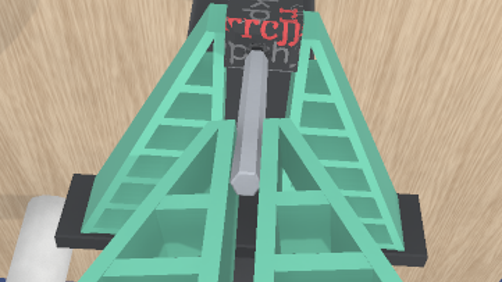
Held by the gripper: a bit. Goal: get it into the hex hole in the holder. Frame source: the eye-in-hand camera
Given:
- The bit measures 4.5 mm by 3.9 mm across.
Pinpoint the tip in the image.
(256, 59)
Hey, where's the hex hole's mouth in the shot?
(257, 53)
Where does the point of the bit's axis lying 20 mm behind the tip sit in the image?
(252, 105)
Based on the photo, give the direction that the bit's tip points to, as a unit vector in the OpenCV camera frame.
[-0.03, -0.39, 0.92]
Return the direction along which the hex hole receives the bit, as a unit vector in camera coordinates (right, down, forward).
[-0.01, -0.65, 0.76]
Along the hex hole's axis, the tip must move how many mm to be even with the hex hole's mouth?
1.9 mm
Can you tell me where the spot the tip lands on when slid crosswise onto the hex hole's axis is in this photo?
(256, 59)
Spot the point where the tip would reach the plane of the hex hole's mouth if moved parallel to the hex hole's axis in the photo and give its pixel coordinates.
(257, 53)
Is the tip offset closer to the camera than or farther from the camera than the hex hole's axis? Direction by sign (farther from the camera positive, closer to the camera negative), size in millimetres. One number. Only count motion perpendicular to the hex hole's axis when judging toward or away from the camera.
0.0
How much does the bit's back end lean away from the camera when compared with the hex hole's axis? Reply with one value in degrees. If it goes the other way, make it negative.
-17
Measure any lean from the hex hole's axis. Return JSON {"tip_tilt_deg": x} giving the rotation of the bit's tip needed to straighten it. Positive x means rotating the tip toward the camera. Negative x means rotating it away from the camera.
{"tip_tilt_deg": 17}
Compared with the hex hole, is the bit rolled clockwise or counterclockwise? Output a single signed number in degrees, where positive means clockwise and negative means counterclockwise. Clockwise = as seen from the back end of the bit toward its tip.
0
